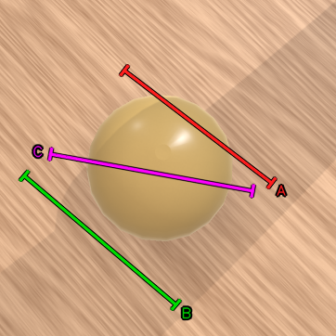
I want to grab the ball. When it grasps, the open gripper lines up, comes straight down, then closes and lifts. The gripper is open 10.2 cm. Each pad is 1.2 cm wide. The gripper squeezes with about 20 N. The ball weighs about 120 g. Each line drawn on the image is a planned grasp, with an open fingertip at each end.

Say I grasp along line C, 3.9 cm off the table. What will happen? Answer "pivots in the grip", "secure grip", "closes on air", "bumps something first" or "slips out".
secure grip
